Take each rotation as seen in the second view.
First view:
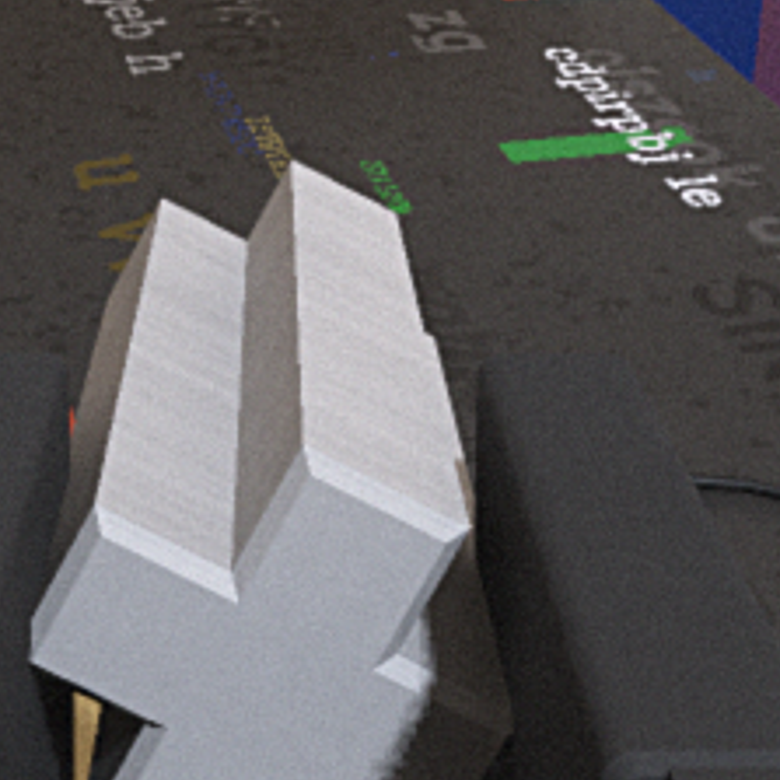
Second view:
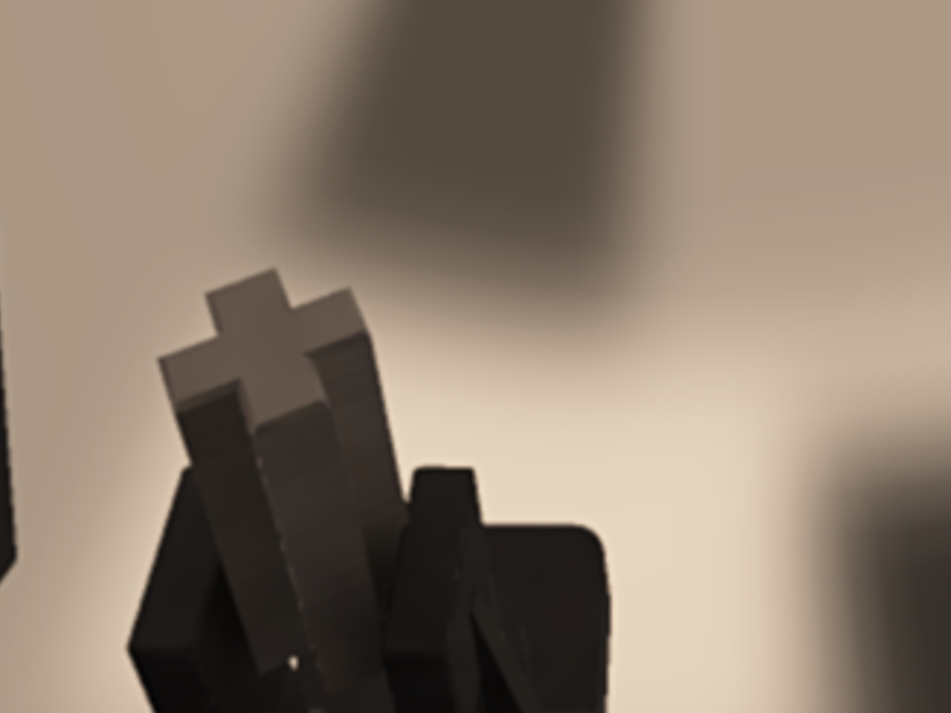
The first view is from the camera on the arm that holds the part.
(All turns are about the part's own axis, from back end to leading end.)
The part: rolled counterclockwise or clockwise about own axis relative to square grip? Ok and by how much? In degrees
counterclockwise, 28°
